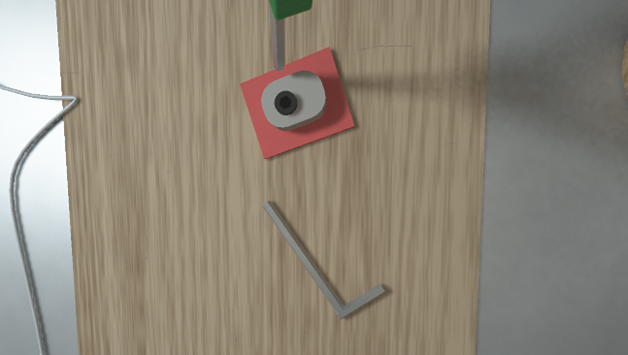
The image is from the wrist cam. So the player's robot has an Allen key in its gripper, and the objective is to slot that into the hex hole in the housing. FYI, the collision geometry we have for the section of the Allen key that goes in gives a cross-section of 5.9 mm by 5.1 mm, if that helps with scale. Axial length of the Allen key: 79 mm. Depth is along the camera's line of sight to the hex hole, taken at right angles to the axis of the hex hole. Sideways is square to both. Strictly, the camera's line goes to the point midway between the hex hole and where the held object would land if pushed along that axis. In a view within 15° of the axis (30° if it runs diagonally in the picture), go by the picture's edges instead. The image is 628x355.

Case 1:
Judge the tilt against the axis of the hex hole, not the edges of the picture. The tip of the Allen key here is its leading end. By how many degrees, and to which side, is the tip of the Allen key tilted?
10.6° to the left

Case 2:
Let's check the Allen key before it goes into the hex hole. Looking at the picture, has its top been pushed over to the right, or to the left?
Right

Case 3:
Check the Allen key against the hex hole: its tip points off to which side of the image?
Left

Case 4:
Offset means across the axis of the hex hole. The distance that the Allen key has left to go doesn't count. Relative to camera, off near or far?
Far
